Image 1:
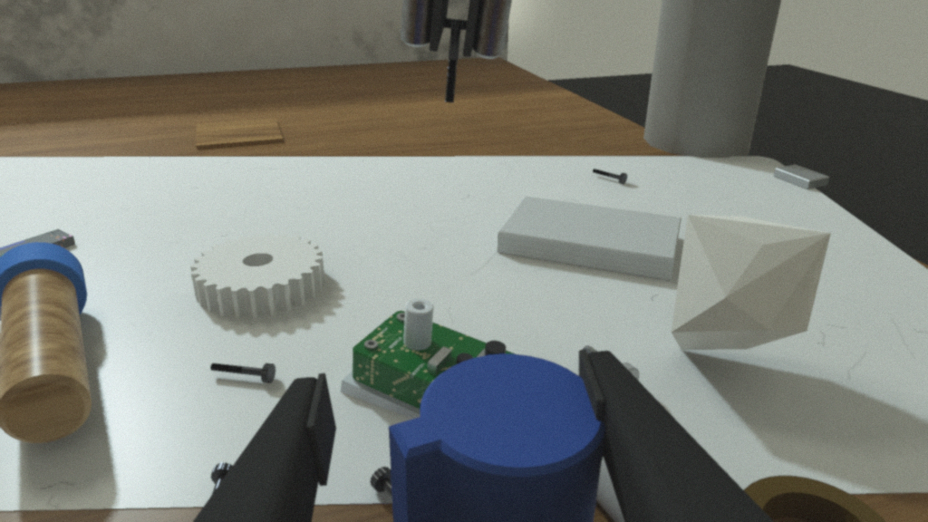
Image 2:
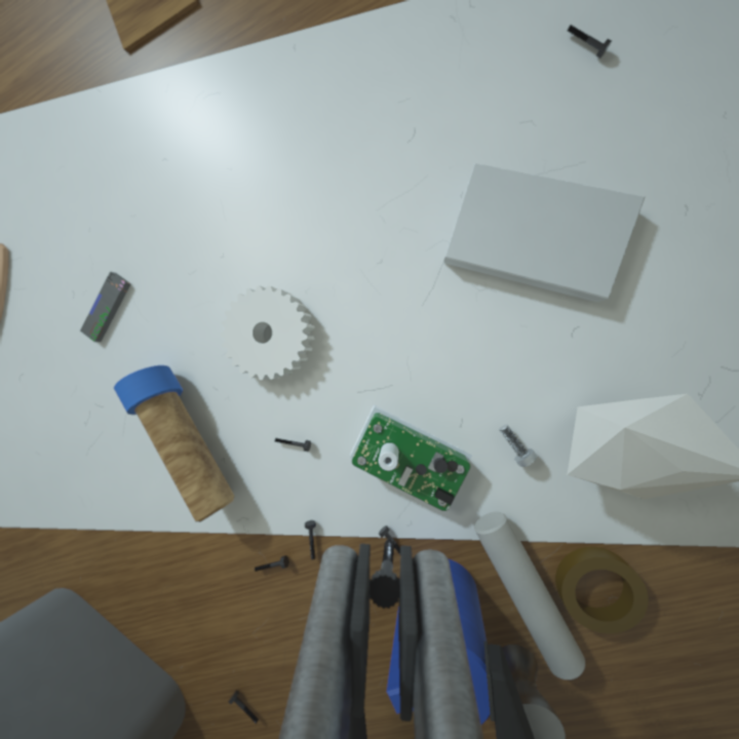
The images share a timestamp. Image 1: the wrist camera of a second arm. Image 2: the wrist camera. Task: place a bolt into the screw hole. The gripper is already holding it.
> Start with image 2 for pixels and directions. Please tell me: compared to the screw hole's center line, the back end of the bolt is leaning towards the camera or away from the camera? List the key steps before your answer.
Tip at (389, 544)
20 mm back along its center line: (385, 583)
If it were straight, that would be at (384, 596)
The difference has a component of 12.2 px towards the camera
At about 4.09 px/mm, that's 12.2 / 4.09 = 3.0 mm
Its back end leans asin(3.0 / 20) = 9° that way, so its tip points away from the camera
Answer: towards
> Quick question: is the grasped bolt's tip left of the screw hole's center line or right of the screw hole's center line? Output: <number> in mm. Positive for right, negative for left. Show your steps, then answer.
Tip at (389, 544), screw hole at (388, 461)
Gap along the axis ≈ 71.4 mm
Pushed straight in, it lands at (397, 459)
Its miss has a component of 8.7 px right
Scale that way ≈ 1.97 px/mm
Offset = 8.7 / 1.97 = 4.4 mm
Answer: 4.4
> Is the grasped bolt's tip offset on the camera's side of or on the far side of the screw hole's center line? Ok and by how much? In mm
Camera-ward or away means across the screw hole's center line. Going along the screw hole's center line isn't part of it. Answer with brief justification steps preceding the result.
Image 2: tip at (389, 544), screw hole at (388, 461)
Image 1: tip at (449, 102), screw hole at (419, 305)
Let g be the gap along the axis, d the offset away from image 2's camera, and s the offset to the right in image 2
s ≈ 4.4 mm
In image 2 it looks 22.7 mm out along the axis: 0.35 g + 0.94 d - 0.03 s = 22.7
In image 1 it looks 60.3 mm out along the axis: 0.84 g - 0.54 d - 0.1 s = 60.3
Solving: g = 70.9 mm, d = -2.1 mm
Answer: camera's side, 2.1 mm
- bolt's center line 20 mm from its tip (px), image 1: (455, 30)
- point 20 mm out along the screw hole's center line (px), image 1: (423, 254)
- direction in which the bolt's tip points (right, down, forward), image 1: [-0.10, 0.93, 0.35]
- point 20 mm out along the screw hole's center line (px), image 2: (385, 477)
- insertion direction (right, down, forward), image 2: [0.11, -0.06, 0.99]
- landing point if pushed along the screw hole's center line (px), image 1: (433, 304)
